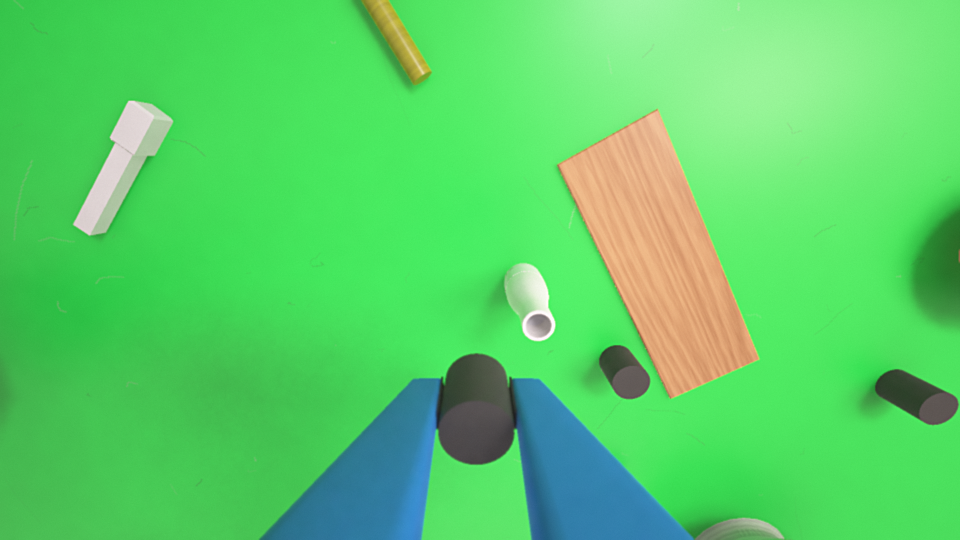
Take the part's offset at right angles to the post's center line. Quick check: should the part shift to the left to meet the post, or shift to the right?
It should shift to the right.
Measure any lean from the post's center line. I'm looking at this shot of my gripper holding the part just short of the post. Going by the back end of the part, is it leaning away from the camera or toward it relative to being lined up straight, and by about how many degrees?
Away from the camera, 1.6°
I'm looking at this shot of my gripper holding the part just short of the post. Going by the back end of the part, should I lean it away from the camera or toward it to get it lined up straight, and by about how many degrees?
Toward the camera, 1.6°
